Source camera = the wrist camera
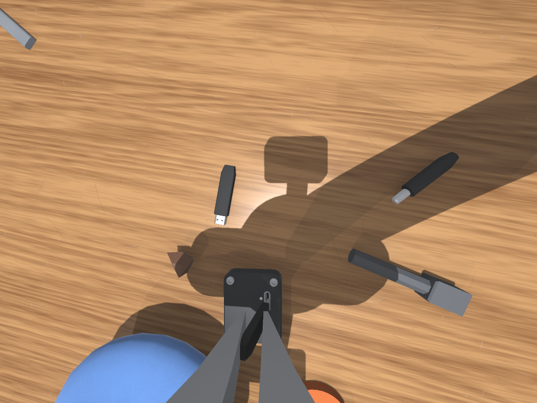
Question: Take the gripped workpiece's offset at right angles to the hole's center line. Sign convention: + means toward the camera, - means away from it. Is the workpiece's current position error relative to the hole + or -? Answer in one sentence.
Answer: The error is -.
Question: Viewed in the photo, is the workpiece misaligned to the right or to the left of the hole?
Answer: Right
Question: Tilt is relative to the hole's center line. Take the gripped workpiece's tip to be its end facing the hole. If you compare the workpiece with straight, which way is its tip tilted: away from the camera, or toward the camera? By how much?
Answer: Toward the camera, 2.6 degrees
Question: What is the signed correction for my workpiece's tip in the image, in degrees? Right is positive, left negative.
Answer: -10.3°
